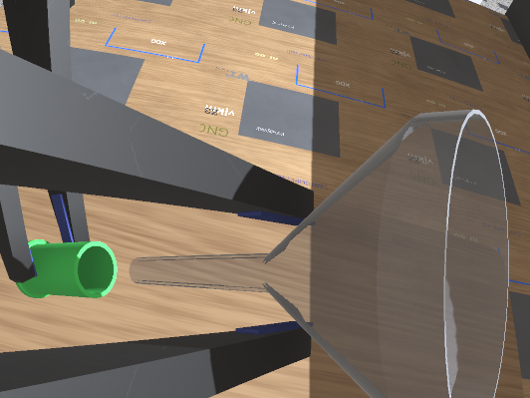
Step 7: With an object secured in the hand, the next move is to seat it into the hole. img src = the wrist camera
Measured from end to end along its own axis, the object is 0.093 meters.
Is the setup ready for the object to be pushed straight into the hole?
Yes. It's lined up and straight, so push it straight in.
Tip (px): [138, 270]
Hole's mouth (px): [96, 269]
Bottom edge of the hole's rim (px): [96, 293]
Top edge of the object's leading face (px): [138, 257]
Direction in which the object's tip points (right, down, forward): [-0.90, -0.02, 0.43]
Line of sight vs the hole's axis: 39°
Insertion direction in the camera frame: [-0.91, -0.02, 0.42]
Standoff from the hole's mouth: 21.1 mm
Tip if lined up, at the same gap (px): [143, 270]
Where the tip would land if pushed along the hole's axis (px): [91, 269]
